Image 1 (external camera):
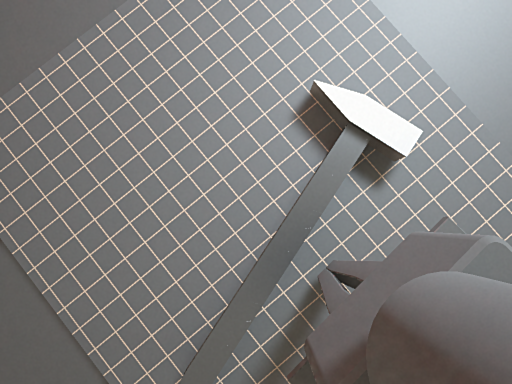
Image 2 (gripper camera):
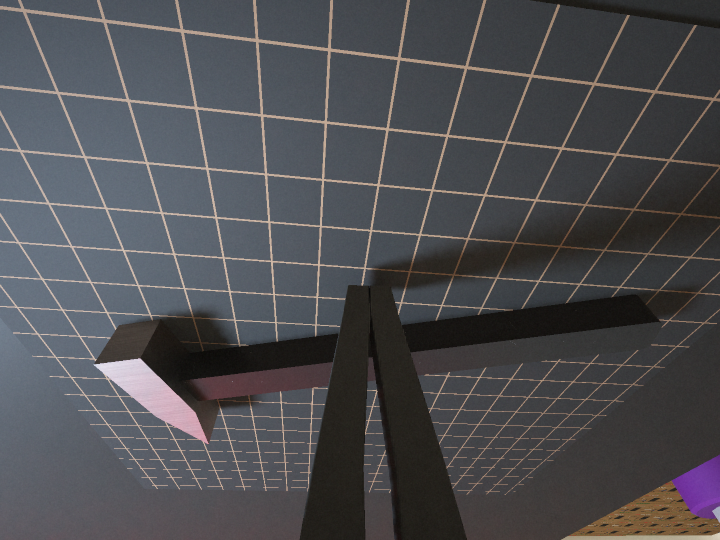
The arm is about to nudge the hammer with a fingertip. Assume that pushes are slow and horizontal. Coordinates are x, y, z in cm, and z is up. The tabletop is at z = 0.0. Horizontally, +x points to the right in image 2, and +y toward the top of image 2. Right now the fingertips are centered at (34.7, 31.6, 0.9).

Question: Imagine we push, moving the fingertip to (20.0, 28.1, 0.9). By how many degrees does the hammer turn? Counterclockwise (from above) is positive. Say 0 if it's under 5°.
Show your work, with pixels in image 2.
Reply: The push goes from (368, 296) to (82, 348).
In image 2, it goes mostly left.
The center of mass is at (202, 376). Projected to the push's height, it's at (203, 372).
The push's line passes above the center of mass.
Pushing left, above the center of mass, turns it counterclockwise.
Answer: 43

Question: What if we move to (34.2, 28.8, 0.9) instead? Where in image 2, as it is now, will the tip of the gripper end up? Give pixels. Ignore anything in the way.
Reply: (357, 335)

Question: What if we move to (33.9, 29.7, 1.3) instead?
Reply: (352, 331)
